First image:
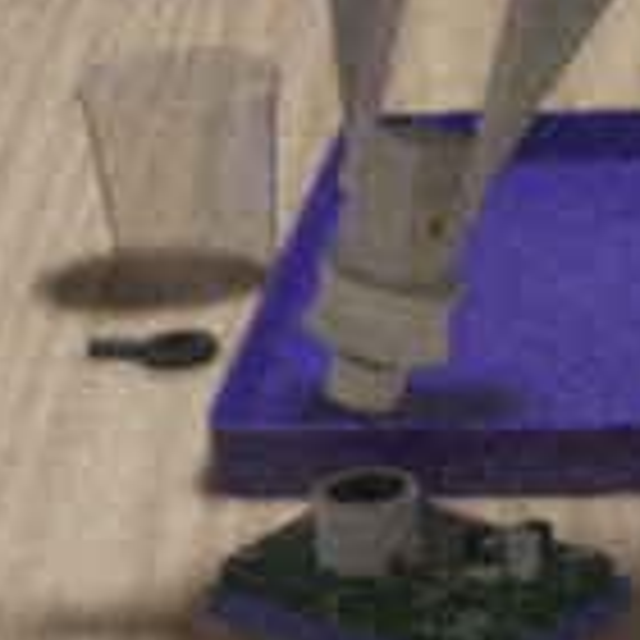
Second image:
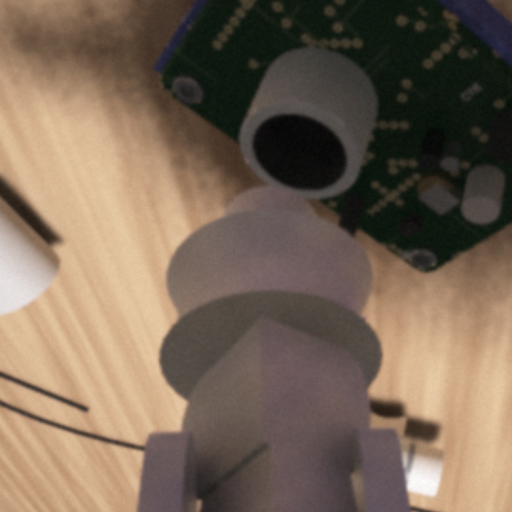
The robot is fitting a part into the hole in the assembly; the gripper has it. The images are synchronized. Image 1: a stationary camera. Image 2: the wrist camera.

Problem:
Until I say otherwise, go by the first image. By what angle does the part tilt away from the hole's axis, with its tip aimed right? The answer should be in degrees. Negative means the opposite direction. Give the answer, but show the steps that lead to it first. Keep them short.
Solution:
Tip at x=361, y=396
50 mm back along its center line: x=419, y=154
If it were straight, that would be at x=341, y=149
The difference has a component of 77.1 px right
At about 5.32 px/mm, that's 77.1 / 5.32 = 14.5 mm
Its tail end leans asin(14.5 / 50) = 17° that way, so its tip points left
Final answer: -17
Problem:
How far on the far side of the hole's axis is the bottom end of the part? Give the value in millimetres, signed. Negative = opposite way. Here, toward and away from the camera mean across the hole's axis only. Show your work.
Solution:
The first image: tip at x=361, y=396, hole at x=365, y=488
The second image: tip at x=269, y=221, hole at x=299, y=154
Let g be the gap along the axis, d the offset away from the first image's camera, and s the offset to the right in the first image
s ≈ 0.6 mm
In the first image it looks 18.1 mm out along the axis: 0.91 g + 0.41 d = 18.1
In the second image it looks 10.7 mm out along the axis: 0.69 g - 0.66 d - 0.29 s = 10.7
Solving: g = 18.6 mm, d = 2.9 mm
Final answer: 2.9
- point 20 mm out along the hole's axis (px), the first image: x=358, y=395
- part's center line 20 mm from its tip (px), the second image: x=270, y=325
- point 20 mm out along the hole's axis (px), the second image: x=265, y=241
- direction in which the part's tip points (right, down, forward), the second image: [-0.03, -0.80, 0.60]
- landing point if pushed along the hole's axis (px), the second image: x=300, y=139
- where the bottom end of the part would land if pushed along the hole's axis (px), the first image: x=367, y=482
